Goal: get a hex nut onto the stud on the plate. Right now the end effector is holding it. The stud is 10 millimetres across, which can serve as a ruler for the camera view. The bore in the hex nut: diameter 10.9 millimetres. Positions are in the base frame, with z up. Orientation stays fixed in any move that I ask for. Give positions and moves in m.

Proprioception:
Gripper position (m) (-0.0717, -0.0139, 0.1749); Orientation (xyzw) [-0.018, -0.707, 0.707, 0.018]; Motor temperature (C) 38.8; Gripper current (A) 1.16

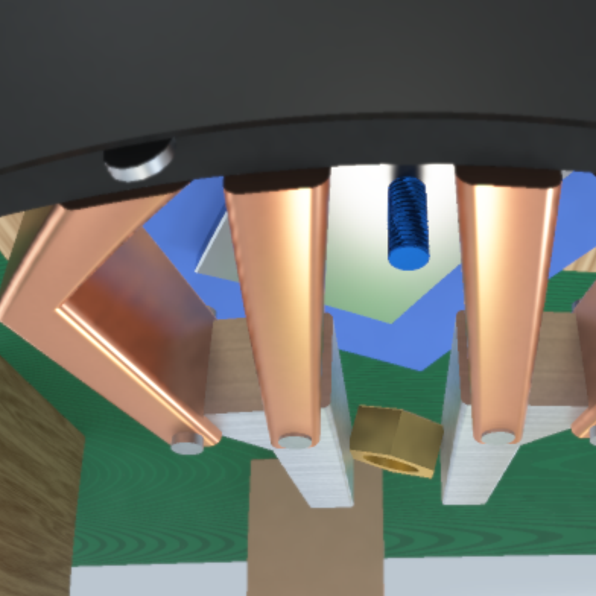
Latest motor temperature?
38.8 C

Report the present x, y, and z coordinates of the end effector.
(-0.0717, -0.0139, 0.1749)

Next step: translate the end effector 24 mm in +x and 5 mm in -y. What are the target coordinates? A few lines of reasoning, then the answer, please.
Now at (-0.0717, -0.0139, 0.1749)
Move by (0.0240, -0.0050, 0.0000)
x: -0.0717 + 0.0240 = -0.0477
y: -0.0139 - 0.0050 = -0.0189
z: 0.1749 + 0.0000 = 0.1749
Answer: (-0.0477, -0.0189, 0.1749)
